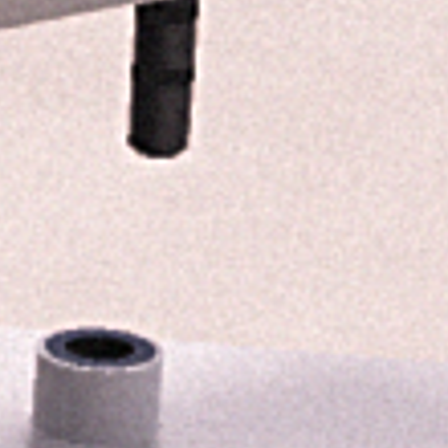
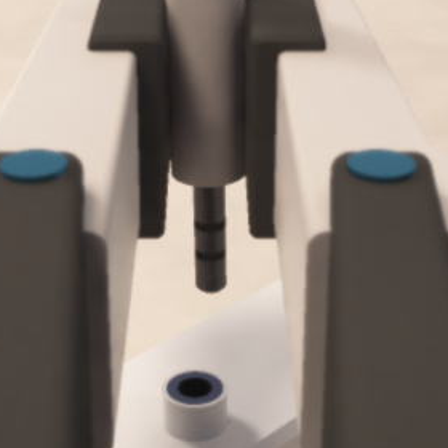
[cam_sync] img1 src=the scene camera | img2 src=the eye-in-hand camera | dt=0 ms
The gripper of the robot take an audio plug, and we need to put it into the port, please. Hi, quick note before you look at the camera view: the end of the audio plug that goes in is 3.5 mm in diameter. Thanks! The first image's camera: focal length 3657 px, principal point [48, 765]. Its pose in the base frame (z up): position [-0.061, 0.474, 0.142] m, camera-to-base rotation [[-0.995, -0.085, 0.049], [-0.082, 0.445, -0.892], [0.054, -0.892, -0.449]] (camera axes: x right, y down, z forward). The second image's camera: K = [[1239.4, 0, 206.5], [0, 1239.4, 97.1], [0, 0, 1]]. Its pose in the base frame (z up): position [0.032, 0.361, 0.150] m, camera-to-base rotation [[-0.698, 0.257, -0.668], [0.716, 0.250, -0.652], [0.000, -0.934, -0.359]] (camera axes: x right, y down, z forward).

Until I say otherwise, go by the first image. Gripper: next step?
Shift the audio plug 3 mm left. Then slide it straight in.
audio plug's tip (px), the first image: [157, 153]
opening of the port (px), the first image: [99, 348]
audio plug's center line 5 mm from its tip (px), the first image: [163, 65]
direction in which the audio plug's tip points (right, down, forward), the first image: [-0.05, 0.90, 0.43]
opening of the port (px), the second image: [194, 387]
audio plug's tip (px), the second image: [211, 288]
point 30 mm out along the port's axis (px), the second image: [193, 142]
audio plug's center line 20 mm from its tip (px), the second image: [207, 119]
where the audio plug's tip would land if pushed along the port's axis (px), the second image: [211, 379]
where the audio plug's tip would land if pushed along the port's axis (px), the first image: [143, 352]

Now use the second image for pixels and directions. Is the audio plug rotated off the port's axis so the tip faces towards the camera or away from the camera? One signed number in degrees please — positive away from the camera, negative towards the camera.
-1
